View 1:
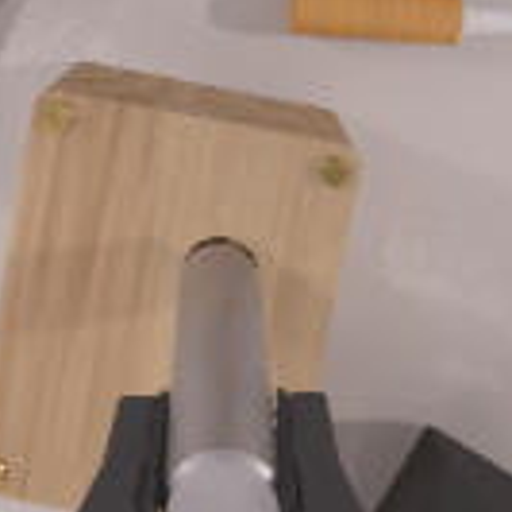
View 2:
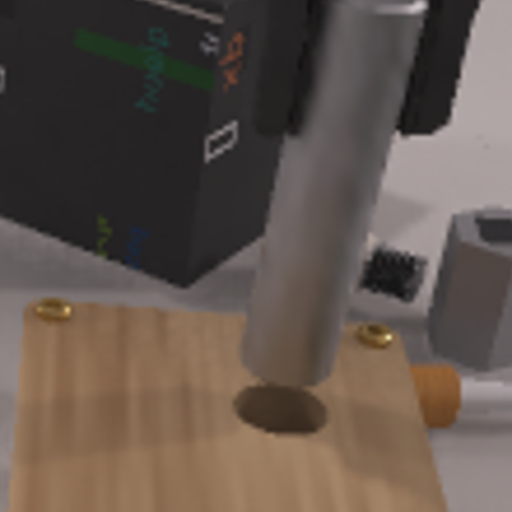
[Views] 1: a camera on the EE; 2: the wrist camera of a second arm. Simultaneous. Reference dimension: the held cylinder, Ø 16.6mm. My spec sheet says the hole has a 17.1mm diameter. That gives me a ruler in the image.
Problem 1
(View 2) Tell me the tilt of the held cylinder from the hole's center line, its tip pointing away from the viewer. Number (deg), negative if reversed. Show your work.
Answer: Tip at (284, 364)
50 mm back along its center line: (349, 94)
If it were straight, that would be at (336, 87)
The difference has a component of 4.8 px toward the viewer
At about 2.41 px/mm, that's 4.8 / 2.41 = 2.0 mm
Its rear end leans asin(2.0 / 50) = 2° that way, so its tip points away from the viewer
Answer: 2
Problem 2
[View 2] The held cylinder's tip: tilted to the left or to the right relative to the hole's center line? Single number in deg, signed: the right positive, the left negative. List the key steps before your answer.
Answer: Tip at (284, 364)
50 mm back along its center line: (349, 94)
If it were straight, that would be at (336, 87)
The difference has a component of 13.9 px to the right
At about 6.48 px/mm, that's 13.9 / 6.48 = 2.1 mm
Its rear end leans asin(2.1 / 50) = 2° that way, so its tip points to the left
Answer: -2
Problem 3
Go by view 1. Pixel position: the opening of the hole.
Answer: (220, 275)
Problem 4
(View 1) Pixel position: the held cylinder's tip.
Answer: (218, 280)
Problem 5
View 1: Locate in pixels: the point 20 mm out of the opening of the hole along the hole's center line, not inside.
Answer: (218, 316)
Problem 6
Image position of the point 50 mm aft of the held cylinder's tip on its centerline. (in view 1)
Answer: (221, 431)
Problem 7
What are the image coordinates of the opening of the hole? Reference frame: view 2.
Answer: (281, 409)
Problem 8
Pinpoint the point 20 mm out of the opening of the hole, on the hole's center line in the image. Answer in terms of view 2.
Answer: (300, 309)
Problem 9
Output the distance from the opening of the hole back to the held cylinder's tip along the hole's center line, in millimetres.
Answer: 7.8 mm
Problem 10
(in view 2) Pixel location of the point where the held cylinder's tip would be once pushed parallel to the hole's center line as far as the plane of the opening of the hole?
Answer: (277, 402)
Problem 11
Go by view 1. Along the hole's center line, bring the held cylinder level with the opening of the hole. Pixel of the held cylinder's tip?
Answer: (219, 266)
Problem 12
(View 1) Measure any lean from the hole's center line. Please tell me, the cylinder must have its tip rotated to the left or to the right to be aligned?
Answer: To the right.
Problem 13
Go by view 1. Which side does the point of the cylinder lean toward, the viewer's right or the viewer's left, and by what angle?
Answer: The viewer's left, 2°
